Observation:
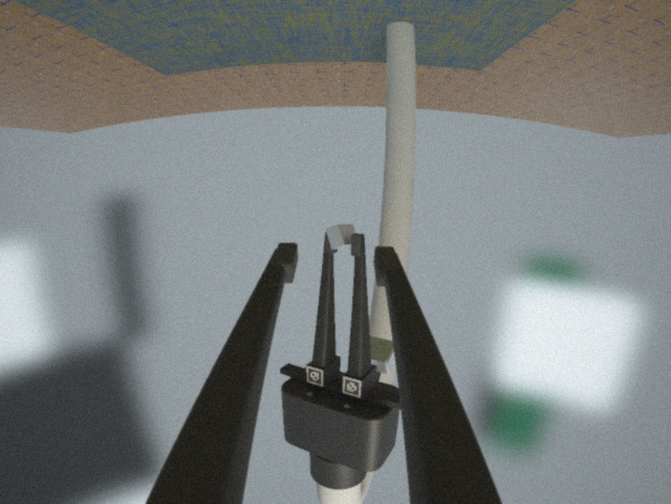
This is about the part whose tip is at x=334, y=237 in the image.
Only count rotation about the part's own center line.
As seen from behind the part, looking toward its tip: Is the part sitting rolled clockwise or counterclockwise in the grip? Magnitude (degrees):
Clockwise, 23°
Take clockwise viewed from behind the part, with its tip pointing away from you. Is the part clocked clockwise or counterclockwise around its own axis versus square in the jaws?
Clockwise
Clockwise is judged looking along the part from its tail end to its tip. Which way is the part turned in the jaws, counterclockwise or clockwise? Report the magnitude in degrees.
Clockwise, 23°
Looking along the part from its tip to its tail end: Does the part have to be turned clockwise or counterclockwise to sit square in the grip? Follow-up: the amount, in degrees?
Clockwise, 23°
